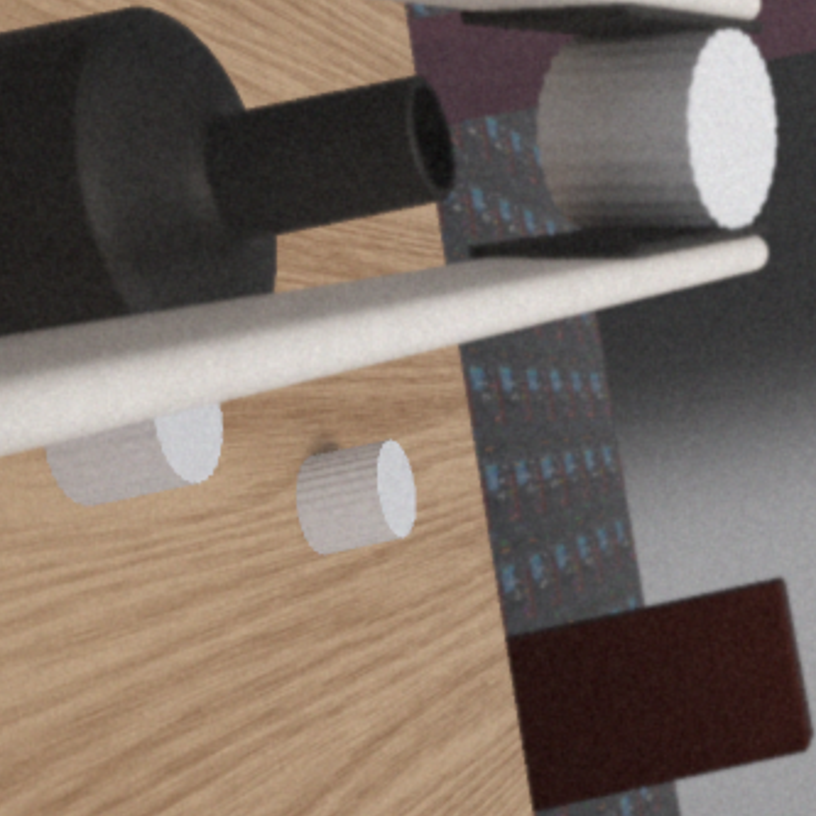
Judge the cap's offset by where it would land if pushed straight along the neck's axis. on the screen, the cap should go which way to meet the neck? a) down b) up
b

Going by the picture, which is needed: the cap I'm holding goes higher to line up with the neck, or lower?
higher

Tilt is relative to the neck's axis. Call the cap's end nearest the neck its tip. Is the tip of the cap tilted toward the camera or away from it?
away

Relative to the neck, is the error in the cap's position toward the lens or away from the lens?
Away from the lens

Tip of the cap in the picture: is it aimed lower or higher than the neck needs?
higher

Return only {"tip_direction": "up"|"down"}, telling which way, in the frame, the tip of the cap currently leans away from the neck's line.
{"tip_direction": "up"}

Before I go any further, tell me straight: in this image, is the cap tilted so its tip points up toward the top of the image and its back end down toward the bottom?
Yes
